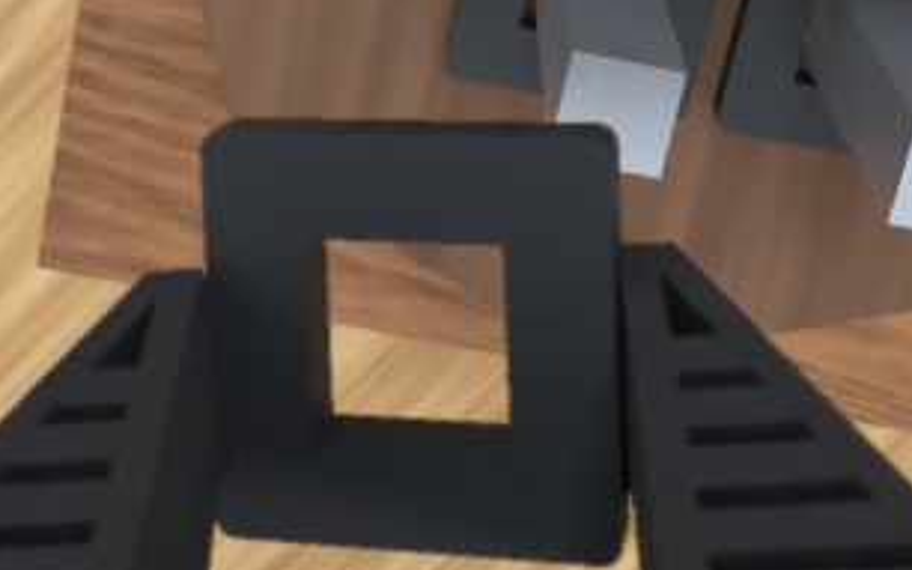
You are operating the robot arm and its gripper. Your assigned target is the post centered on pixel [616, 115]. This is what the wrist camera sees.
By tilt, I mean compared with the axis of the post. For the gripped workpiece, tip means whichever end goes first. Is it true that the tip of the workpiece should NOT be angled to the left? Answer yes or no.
no

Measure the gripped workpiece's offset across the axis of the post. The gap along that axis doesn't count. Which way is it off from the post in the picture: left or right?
Left

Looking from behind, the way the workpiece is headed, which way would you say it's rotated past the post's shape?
Counterclockwise.

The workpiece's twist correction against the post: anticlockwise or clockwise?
The twist correction is clockwise.

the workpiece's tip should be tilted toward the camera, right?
yes
